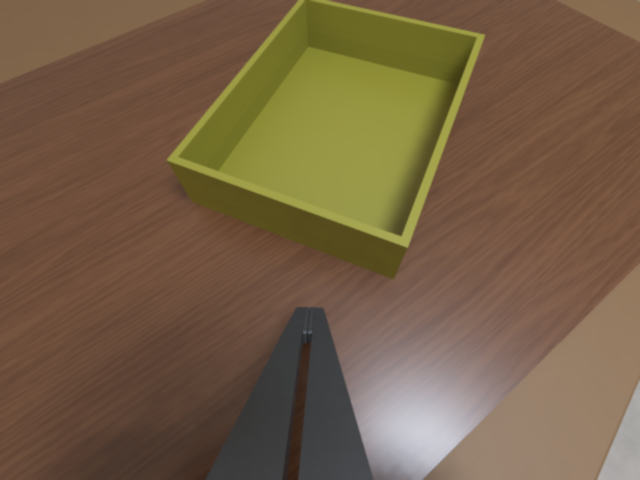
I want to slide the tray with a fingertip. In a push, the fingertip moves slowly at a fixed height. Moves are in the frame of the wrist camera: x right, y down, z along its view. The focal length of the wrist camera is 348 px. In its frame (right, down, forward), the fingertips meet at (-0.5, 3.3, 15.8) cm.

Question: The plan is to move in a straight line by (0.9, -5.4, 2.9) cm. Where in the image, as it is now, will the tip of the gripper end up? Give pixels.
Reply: (328, 200)

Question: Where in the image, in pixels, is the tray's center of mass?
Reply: (341, 125)

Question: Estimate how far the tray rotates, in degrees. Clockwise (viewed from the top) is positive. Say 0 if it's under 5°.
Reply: 0
